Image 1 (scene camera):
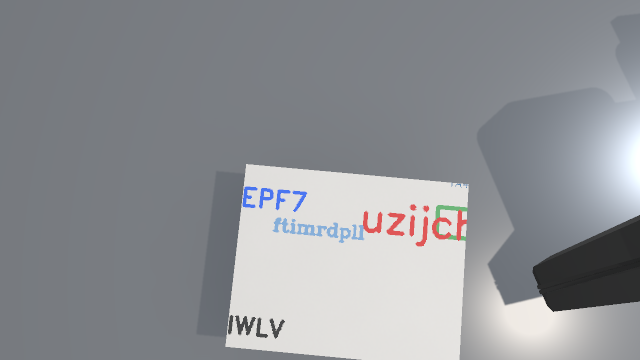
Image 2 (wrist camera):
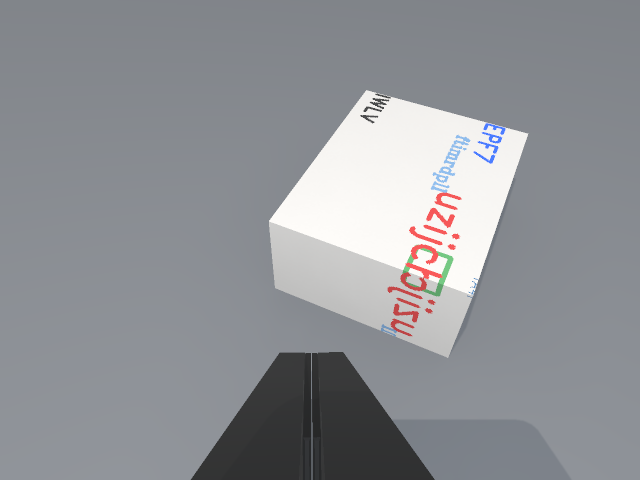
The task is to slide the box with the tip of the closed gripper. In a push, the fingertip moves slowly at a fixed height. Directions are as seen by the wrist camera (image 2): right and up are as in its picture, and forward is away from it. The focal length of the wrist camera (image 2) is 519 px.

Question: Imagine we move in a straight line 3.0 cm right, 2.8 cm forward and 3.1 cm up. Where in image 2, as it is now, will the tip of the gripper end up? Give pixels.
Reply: (418, 246)

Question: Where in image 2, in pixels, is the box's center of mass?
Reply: (402, 210)

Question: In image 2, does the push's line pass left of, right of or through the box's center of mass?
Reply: Right of it

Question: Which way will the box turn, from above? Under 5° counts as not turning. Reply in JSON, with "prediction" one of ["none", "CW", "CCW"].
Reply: {"prediction": "CCW"}

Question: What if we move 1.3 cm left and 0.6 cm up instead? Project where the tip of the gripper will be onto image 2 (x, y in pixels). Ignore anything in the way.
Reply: (256, 359)

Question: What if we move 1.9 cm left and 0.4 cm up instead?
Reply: (229, 364)

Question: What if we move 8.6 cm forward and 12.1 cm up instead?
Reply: (315, 17)

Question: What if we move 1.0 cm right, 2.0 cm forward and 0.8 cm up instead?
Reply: (348, 332)

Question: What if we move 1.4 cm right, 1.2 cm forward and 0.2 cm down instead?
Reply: (366, 379)
